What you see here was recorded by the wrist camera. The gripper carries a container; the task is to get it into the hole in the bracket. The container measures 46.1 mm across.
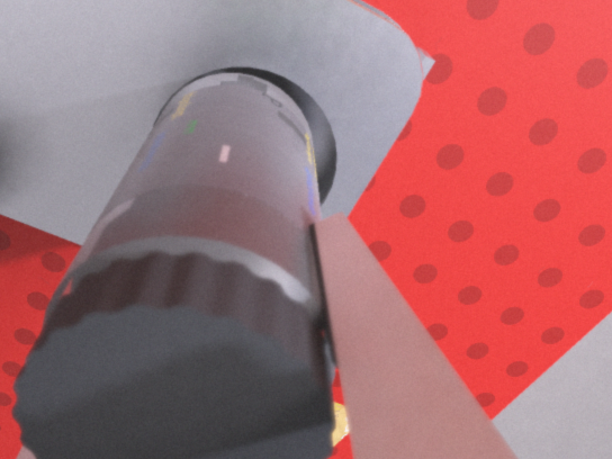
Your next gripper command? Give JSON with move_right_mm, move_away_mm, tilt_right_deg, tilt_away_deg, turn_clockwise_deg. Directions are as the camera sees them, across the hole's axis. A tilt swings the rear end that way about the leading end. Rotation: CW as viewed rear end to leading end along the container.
{"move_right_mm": 3.0, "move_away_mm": 3.3, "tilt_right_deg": 0, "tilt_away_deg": 1, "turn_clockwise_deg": 0}
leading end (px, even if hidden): (234,151)
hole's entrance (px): (242,163)
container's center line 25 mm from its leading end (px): (226,187)
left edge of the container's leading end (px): (163,138)
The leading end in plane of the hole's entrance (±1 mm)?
yes
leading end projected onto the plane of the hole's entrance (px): (234,151)
